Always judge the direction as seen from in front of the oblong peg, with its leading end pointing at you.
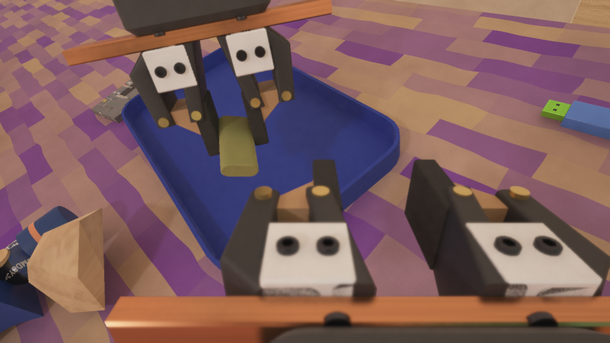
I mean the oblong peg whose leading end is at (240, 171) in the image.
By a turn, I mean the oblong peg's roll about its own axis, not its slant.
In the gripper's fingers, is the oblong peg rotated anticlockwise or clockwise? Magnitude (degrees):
Clockwise, 20 degrees
